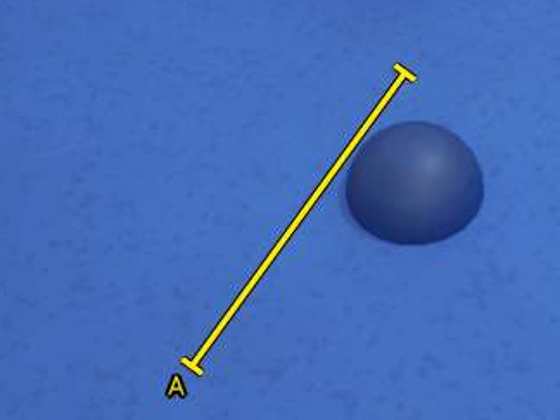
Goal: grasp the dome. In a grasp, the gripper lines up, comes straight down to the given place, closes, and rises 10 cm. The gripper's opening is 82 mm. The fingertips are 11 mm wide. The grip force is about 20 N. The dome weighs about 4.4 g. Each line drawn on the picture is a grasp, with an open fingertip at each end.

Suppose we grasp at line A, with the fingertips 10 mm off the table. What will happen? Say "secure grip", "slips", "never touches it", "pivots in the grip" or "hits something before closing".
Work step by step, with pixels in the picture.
Open fingertips: (191, 366) and (405, 72)
Way in: clear.
The fingers overlap it by 3 mm from their tips.
They meet a corner or a slope.
That's too steep for friction to hold.
Answer: slips
